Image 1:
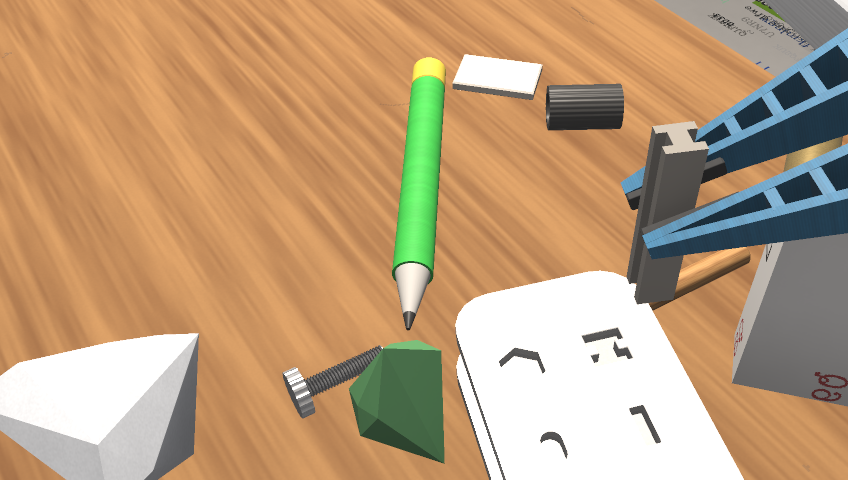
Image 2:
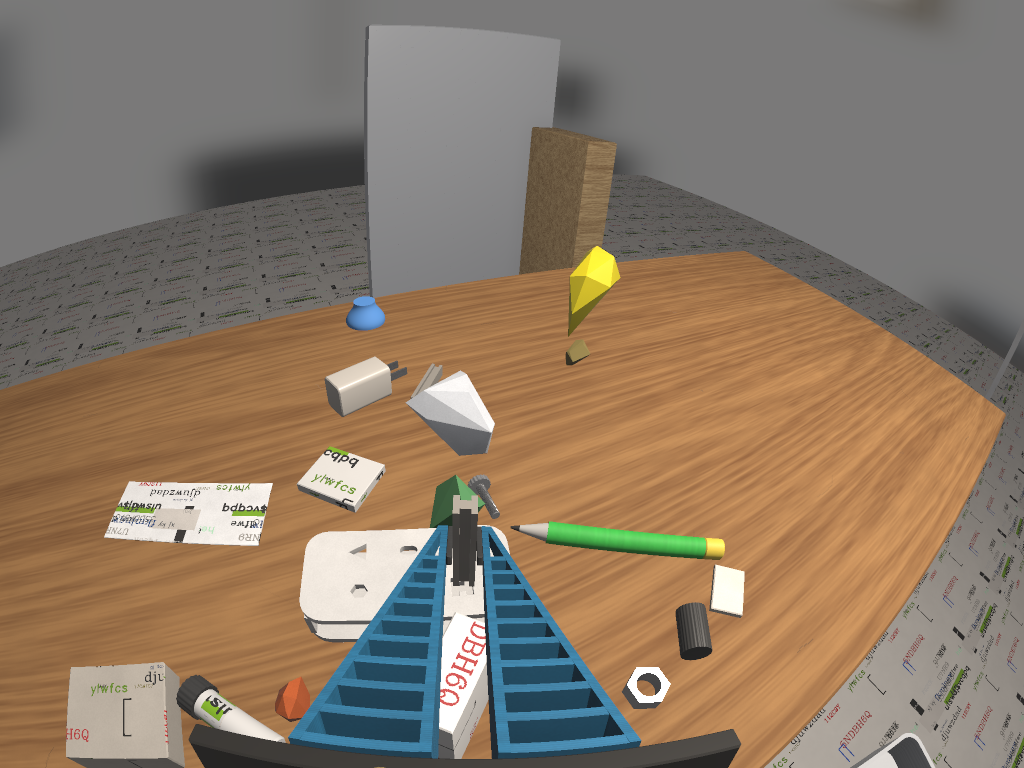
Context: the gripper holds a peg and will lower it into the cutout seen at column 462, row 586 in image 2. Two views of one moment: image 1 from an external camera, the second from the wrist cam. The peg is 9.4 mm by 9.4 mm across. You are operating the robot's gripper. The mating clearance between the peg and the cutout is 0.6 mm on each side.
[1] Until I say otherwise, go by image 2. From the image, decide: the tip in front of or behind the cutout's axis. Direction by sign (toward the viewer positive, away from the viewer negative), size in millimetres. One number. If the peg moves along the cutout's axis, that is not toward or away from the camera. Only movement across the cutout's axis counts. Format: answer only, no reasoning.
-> 8.9

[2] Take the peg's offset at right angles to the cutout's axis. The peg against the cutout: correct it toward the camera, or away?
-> away

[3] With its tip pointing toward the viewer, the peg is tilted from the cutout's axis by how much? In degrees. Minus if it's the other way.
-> 1

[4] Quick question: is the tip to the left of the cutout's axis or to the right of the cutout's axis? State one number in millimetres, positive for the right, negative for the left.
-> 0.9

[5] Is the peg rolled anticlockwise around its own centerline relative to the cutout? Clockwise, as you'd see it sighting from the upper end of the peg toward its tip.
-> No

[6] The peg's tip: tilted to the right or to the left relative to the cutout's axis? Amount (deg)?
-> 0°
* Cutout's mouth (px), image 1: [607, 346]
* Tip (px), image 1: [649, 288]
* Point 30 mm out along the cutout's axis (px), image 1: [620, 274]
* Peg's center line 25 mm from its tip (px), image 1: [663, 219]
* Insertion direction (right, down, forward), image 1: [0.04, 0.68, 0.73]
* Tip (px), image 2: [463, 577]
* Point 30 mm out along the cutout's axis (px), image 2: [462, 551]
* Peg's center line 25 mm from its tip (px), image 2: [464, 544]
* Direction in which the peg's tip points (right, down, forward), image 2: [-0.08, 0.82, 0.56]
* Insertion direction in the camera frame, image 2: [-0.07, 0.82, 0.57]
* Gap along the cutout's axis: 21.9 mm
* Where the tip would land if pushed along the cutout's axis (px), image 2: [463, 601]
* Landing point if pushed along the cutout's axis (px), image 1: [638, 339]
